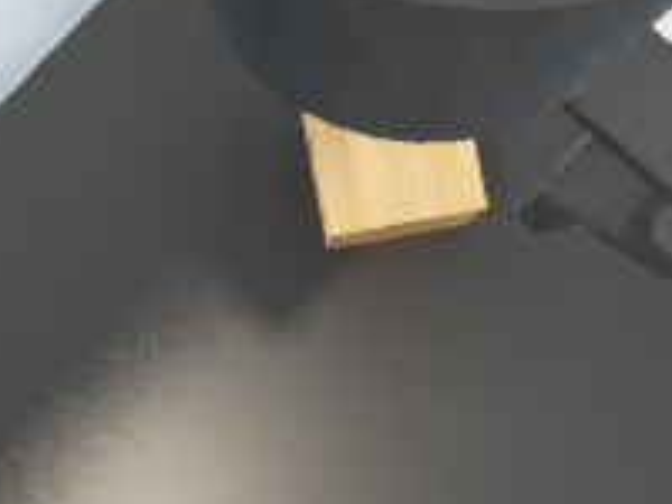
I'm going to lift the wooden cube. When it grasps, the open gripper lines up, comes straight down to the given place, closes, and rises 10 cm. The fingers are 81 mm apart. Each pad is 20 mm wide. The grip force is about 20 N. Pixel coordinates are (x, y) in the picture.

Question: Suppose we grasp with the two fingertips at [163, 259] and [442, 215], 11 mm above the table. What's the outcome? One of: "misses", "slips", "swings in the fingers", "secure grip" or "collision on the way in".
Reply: collision on the way in
